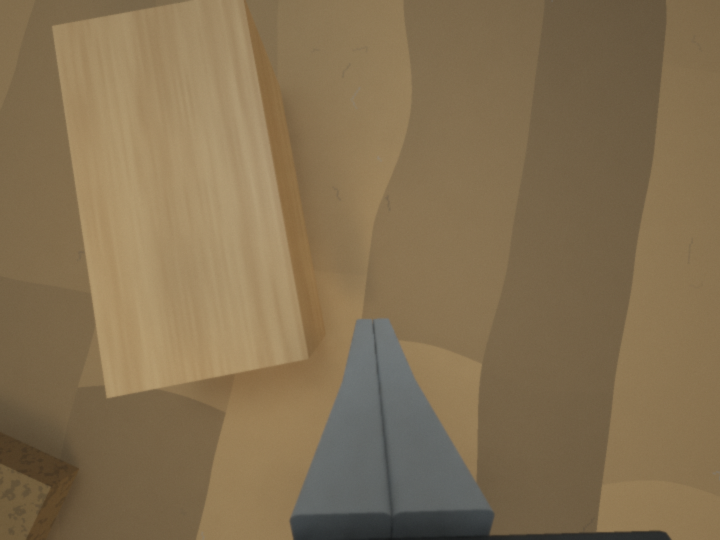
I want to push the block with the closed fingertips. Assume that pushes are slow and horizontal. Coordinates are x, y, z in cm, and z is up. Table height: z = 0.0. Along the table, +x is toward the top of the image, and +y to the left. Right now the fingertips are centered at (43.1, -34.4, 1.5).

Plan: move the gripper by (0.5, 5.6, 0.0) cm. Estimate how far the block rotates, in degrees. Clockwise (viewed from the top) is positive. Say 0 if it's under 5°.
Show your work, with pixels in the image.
The push goes from (372, 333) to (219, 320).
In the image, it goes mostly left.
The center of mass is at (212, 207). Projected to the push's height, it's at (221, 212).
The push's line passes below the center of mass.
Pushing left, below the center of mass, turns it clockwise.
Answer: 28
